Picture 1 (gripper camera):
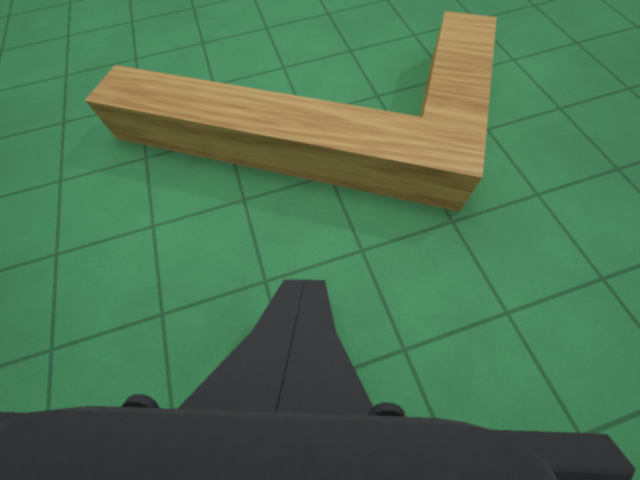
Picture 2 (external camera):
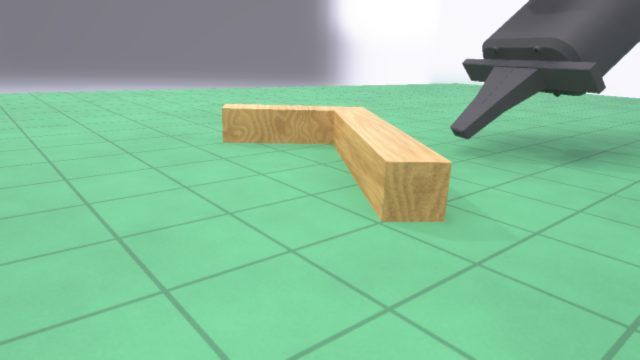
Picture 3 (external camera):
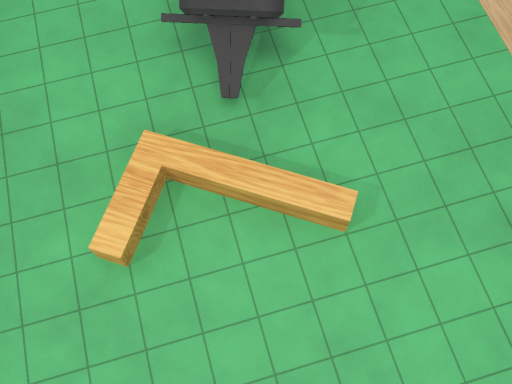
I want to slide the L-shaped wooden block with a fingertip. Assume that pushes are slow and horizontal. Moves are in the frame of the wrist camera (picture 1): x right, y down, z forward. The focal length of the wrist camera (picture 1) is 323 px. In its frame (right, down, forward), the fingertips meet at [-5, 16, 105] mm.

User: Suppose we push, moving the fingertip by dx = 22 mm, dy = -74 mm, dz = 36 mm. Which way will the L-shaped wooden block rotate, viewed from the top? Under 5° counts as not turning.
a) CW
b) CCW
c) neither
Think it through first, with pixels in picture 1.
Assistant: The push goes from [304, 288] to [358, 105].
In picture 1, it goes mostly up.
The center of mass is at [334, 118].
The push's line passes right of the center of mass.
Pushing up, right of the center of mass, turns it counterclockwise.
Answer: b

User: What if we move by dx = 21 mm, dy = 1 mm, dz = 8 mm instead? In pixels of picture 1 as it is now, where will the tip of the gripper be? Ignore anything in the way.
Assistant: [366, 288]

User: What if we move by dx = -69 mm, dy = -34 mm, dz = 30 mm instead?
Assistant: [142, 195]
